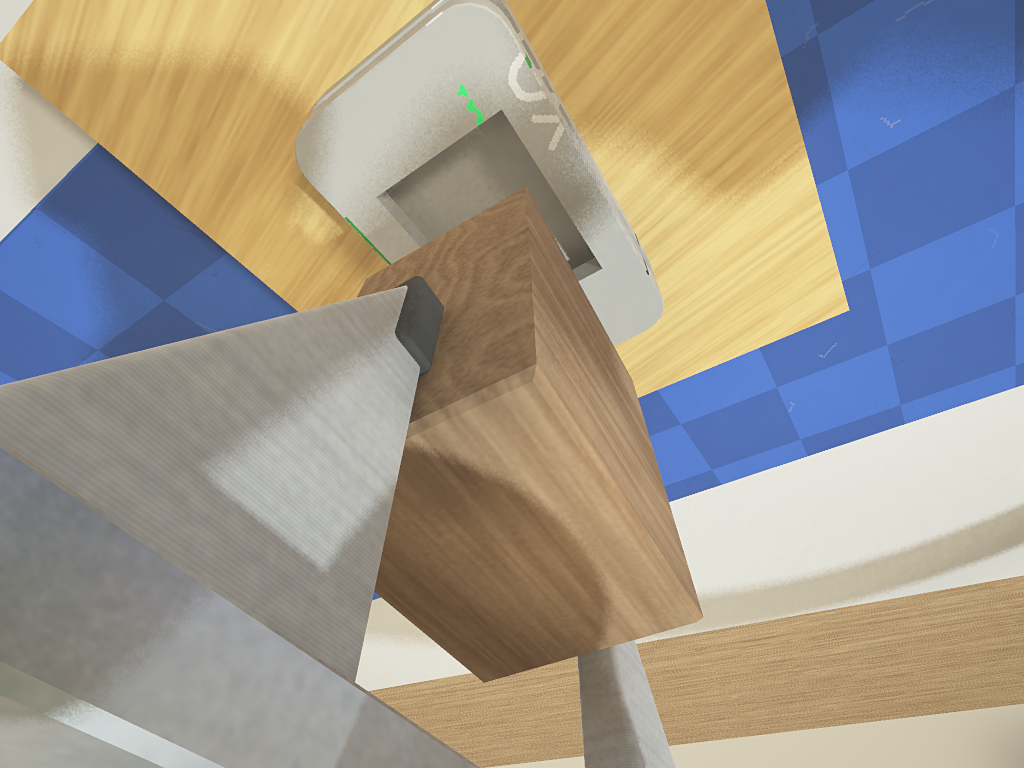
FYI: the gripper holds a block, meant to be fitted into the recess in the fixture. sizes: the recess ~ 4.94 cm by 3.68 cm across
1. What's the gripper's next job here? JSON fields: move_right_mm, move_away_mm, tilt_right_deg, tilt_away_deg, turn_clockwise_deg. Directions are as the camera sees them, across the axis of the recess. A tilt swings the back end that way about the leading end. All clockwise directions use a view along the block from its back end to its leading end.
{"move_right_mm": -2.4, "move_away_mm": -0.3, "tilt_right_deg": 1, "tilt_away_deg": 10, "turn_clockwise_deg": -3}
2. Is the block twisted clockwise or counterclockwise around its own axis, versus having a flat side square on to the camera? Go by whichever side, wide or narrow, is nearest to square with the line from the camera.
Counterclockwise
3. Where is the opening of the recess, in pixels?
(495, 234)
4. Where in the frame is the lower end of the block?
(507, 329)
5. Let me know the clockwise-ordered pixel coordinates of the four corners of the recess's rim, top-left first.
(376, 197), (501, 109), (602, 268), (491, 327)
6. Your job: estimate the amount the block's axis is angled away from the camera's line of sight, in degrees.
30
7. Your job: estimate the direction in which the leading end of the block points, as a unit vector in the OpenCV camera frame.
[0.01, -0.58, 0.81]
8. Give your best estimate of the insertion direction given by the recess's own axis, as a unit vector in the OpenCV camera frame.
[-0.02, -0.71, 0.70]
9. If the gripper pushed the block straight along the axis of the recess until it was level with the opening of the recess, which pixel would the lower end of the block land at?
(504, 235)
